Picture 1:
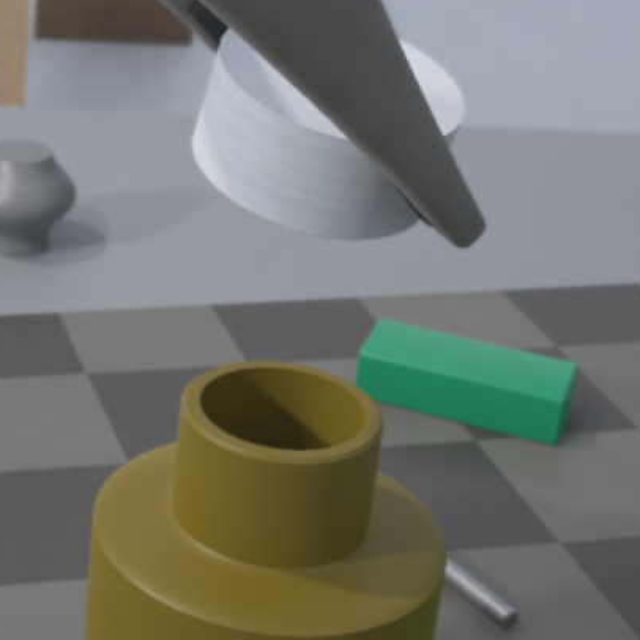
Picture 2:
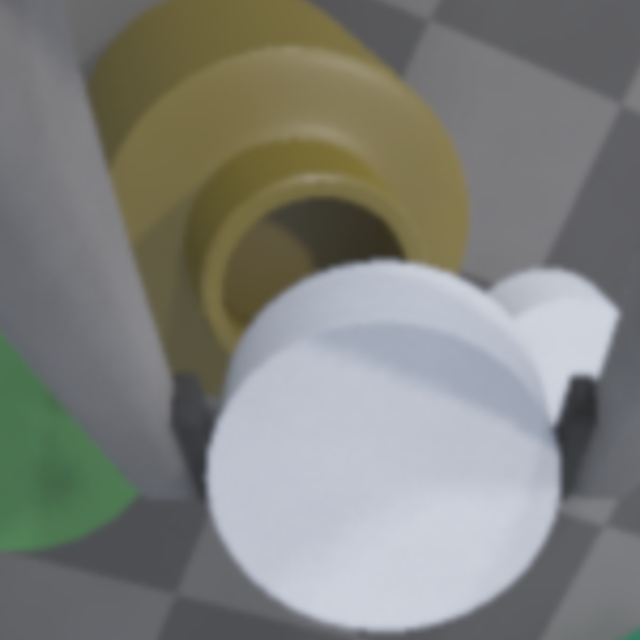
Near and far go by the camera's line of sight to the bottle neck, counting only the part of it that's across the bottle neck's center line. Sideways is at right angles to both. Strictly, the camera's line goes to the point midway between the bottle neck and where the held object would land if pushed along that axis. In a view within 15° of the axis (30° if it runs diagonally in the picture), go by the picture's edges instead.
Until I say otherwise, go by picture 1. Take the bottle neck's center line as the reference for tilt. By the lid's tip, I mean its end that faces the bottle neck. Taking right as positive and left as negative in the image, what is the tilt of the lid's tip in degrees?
-10°

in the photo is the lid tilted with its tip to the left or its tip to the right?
left

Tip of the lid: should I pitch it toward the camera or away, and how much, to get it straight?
Toward, 9°

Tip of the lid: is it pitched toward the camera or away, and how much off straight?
Away, 9°

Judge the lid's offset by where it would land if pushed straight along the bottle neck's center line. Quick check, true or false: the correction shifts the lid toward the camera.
False

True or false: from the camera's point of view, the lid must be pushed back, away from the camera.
True

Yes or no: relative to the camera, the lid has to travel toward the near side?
No
